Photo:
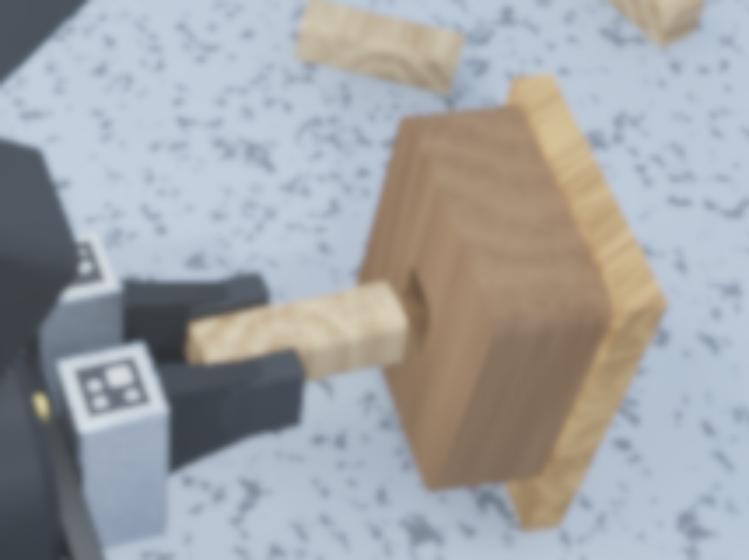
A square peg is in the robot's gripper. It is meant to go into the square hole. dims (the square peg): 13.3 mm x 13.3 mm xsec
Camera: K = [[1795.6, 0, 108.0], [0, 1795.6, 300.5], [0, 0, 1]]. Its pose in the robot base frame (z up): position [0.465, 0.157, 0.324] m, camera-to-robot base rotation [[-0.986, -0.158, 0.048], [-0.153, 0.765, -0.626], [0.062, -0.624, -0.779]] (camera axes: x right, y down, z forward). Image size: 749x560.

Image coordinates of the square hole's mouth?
[414, 309]
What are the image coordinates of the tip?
[392, 321]
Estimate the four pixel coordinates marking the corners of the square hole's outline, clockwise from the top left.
[411, 262], [432, 315], [418, 356], [398, 304]
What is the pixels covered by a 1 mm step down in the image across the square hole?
4.9
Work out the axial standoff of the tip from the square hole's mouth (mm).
5 mm
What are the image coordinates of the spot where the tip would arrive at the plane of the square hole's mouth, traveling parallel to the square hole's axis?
[414, 318]
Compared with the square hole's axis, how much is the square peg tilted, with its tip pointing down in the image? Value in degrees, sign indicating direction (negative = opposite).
-5
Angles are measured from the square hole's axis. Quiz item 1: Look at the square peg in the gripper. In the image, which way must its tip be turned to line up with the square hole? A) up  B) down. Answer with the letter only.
B
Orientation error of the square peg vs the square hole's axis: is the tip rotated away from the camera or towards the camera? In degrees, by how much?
0 degrees
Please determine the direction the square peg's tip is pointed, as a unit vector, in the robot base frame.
[-0.91, -0.41, 0.06]
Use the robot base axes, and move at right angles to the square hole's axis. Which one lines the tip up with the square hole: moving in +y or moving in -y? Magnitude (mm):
-y, 1 mm
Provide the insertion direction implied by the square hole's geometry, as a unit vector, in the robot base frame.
[-0.94, -0.35, 0.00]
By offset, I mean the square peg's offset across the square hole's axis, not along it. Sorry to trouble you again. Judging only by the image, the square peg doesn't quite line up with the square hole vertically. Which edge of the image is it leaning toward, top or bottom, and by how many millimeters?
Bottom, 2 mm
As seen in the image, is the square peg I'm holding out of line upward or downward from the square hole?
downward
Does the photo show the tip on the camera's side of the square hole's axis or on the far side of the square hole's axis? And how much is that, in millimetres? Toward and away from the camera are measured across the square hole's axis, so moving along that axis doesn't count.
Far side, 1 mm
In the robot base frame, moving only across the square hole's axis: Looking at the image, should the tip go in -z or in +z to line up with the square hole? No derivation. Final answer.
+z
